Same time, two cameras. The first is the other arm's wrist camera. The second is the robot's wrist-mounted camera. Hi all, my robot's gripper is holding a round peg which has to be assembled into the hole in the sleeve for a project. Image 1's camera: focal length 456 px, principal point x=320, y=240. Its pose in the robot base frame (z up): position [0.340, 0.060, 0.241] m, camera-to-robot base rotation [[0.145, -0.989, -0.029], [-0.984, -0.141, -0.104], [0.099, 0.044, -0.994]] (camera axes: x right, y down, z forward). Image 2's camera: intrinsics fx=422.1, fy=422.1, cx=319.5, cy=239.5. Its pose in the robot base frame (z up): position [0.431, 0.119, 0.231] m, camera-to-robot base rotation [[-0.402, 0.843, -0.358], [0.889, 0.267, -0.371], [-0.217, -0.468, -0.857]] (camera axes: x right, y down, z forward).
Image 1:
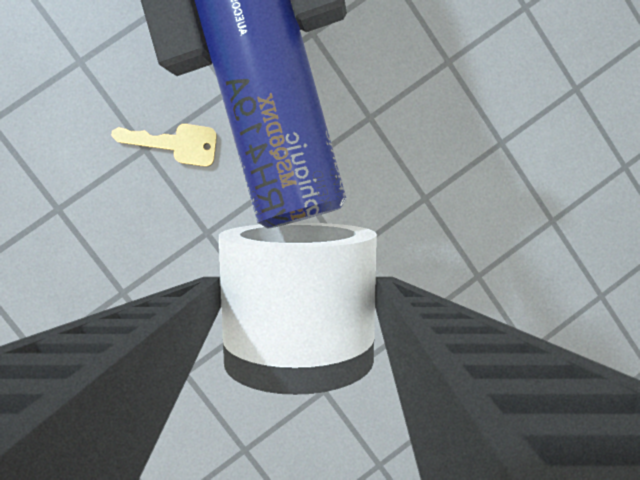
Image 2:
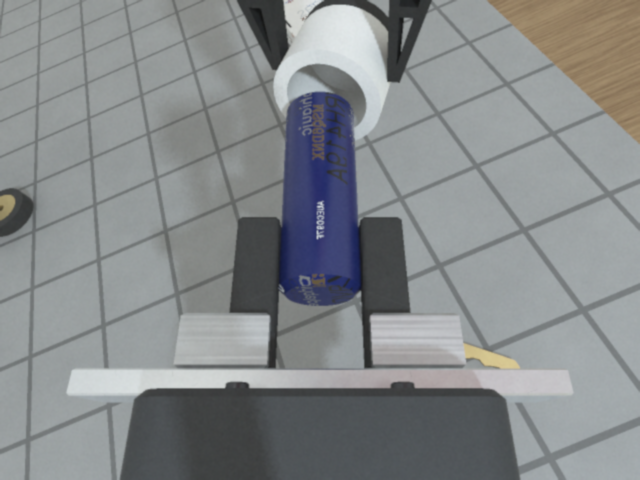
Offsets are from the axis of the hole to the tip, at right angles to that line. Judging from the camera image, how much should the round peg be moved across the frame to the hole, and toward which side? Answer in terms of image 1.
1.5 mm toward the left
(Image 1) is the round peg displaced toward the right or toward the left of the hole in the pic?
toward the right
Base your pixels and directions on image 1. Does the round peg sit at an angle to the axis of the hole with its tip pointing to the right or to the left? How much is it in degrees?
15 degrees right
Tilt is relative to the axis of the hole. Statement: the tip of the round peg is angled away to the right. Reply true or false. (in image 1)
true
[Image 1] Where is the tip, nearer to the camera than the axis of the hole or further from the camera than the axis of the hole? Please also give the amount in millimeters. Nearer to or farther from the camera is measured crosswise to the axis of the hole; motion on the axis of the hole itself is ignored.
2.2 mm further
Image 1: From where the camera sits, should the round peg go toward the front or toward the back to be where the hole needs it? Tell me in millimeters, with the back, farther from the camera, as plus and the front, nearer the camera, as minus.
-2.2 mm
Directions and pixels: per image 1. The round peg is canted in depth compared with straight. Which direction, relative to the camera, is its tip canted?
Toward the camera
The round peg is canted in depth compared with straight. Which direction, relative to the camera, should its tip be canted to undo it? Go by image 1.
Away from the camera
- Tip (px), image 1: x=304, y=218
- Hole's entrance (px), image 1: x=298, y=233
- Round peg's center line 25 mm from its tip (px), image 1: x=277, y=121
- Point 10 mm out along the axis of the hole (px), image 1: x=297, y=192
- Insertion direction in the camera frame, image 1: [0.00, 0.99, 0.17]
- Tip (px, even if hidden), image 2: x=320, y=112
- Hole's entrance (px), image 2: x=326, y=101
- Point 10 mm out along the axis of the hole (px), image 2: x=317, y=120
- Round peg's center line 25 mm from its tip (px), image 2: x=320, y=172
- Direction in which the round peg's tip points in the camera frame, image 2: [0.00, -0.90, 0.44]
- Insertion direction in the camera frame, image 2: [0.28, -0.81, 0.52]
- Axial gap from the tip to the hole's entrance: 3.3 mm
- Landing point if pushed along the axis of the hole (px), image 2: x=322, y=106
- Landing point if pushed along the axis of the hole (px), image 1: x=304, y=231
